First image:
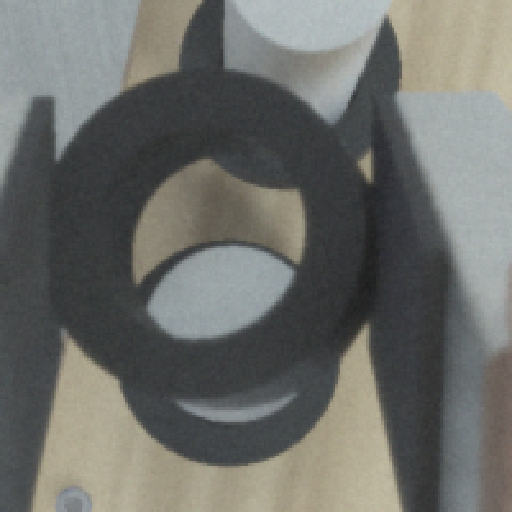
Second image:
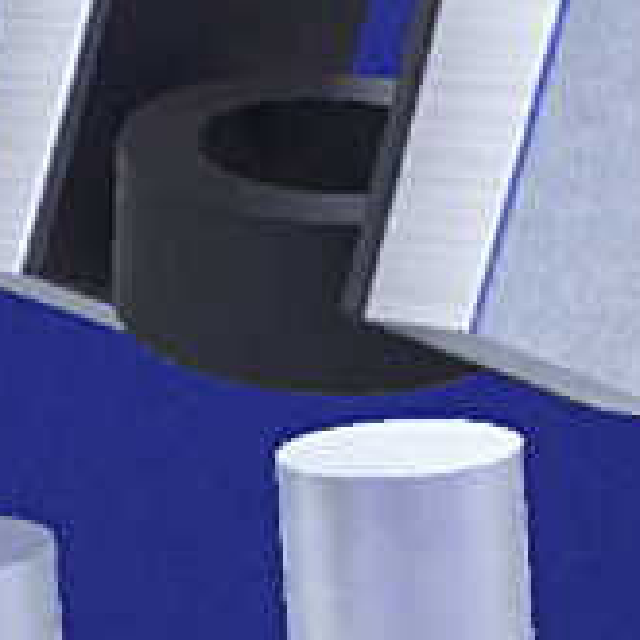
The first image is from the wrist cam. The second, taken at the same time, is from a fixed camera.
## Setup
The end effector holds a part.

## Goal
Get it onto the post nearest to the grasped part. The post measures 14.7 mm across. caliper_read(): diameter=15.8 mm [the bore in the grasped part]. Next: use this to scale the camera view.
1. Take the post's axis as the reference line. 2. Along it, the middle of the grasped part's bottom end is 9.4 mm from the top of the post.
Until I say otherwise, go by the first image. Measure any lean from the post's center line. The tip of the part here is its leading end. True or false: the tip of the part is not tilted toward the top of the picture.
True
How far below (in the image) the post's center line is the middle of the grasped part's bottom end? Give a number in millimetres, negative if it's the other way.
-6
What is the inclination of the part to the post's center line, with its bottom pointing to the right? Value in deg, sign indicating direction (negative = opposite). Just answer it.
13
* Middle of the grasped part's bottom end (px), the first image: (229, 253)
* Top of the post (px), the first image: (231, 333)
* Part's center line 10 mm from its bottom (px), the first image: (199, 232)
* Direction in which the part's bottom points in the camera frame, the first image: [0.22, 0.17, 0.96]
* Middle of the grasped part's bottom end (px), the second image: (322, 311)
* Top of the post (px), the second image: (398, 447)
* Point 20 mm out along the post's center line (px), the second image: (378, 117)
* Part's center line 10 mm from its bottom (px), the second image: (330, 152)
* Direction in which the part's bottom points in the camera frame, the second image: [-0.05, 0.96, 0.27]
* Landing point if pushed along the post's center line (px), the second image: (332, 469)
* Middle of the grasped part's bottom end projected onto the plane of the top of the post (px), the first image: (228, 262)
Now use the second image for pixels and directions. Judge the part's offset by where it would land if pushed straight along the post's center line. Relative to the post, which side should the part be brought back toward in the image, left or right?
Right
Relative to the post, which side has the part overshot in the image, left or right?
Left
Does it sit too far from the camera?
No.
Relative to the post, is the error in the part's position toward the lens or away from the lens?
Toward the lens
